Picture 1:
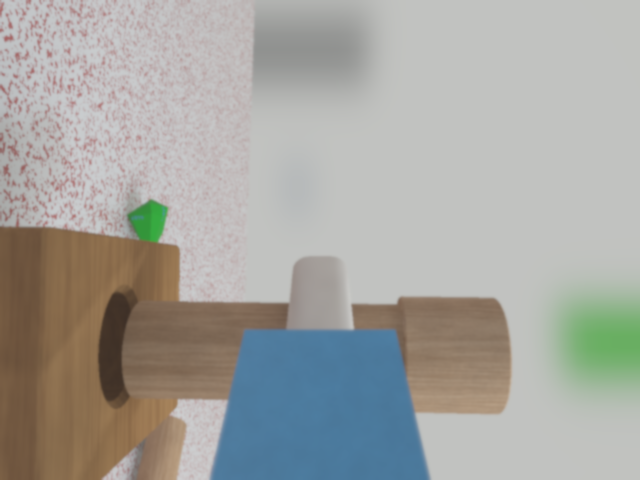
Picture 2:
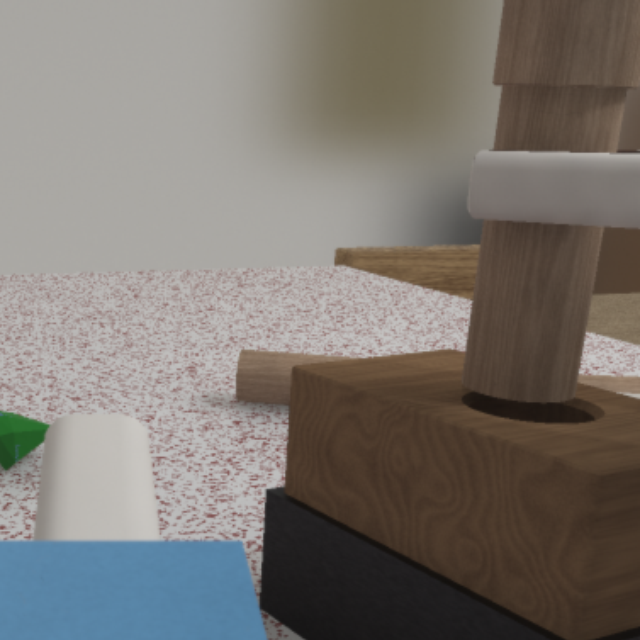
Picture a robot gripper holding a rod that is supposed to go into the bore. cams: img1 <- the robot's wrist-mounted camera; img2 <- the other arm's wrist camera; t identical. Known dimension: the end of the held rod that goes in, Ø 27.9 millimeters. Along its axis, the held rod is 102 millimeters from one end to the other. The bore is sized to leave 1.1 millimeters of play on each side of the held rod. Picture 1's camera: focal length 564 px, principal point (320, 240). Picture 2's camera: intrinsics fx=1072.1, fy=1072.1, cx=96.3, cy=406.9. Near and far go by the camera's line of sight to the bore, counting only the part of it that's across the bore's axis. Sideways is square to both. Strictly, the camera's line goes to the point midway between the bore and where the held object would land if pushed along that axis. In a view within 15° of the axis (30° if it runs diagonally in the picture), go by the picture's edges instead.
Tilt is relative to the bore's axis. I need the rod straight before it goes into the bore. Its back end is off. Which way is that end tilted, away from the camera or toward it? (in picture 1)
Toward the camera.
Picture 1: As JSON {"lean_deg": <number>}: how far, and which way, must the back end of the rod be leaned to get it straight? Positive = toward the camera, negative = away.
{"lean_deg": -2}
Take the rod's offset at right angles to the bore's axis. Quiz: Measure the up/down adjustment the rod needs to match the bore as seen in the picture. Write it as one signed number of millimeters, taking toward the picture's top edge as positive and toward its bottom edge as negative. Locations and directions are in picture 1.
+0.9 mm
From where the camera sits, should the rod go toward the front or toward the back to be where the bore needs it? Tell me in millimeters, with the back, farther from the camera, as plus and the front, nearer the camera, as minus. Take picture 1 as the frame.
-7.0 mm
